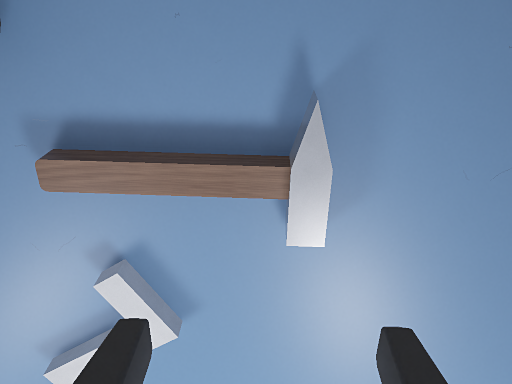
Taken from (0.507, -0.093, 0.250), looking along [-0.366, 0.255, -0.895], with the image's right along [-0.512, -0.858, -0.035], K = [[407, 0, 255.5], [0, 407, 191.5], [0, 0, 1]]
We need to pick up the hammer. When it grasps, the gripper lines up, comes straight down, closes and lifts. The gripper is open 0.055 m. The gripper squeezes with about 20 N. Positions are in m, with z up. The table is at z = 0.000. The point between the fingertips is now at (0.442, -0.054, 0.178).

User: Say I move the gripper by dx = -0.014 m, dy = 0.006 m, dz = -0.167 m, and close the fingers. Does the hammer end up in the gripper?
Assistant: No.
